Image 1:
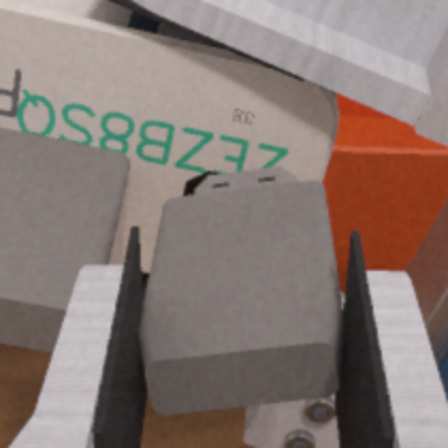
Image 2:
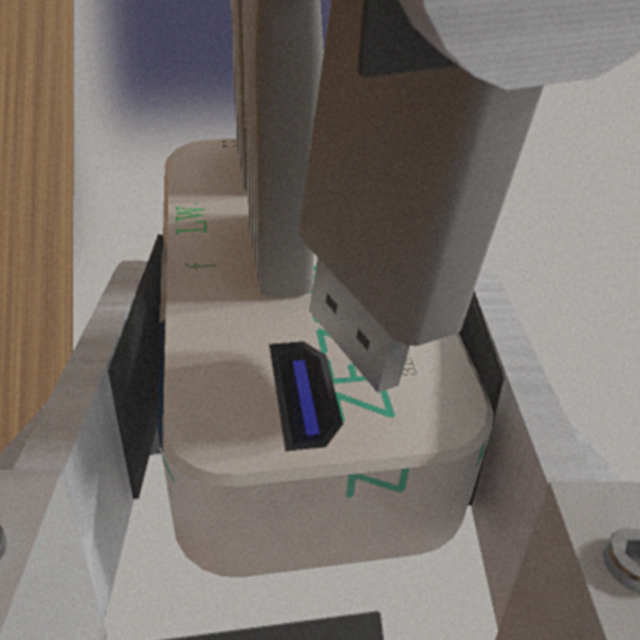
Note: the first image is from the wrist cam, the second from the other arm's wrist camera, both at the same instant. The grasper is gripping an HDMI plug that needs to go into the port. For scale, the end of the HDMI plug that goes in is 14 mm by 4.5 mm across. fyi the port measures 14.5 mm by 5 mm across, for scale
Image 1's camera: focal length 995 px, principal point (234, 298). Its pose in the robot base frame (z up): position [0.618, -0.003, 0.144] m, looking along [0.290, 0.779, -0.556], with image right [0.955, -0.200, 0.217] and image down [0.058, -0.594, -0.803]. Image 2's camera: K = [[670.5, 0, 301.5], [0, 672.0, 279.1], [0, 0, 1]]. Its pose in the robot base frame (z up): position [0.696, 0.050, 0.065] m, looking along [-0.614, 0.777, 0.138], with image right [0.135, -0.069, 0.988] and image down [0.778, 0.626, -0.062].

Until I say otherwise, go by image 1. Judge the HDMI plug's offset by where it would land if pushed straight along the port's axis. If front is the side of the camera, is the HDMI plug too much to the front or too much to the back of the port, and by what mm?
Too much to the front, 5.6 mm.

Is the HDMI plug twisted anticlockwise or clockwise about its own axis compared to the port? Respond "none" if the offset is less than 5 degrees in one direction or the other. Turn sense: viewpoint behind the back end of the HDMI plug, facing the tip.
Anticlockwise

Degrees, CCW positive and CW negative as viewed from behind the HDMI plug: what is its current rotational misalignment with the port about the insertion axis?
21°

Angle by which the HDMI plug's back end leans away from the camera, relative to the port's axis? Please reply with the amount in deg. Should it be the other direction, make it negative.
-6

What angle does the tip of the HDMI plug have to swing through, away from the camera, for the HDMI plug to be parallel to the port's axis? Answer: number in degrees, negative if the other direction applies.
-6
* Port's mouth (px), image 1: (239, 198)
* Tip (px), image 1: (246, 185)
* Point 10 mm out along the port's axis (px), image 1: (238, 234)
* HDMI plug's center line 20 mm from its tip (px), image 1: (244, 250)
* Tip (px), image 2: (357, 345)
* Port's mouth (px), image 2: (305, 390)
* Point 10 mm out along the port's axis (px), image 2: (308, 325)
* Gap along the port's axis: 0.63 cm
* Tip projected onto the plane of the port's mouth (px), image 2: (353, 385)
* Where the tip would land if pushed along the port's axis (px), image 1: (246, 164)

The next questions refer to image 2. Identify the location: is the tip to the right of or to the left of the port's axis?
Right
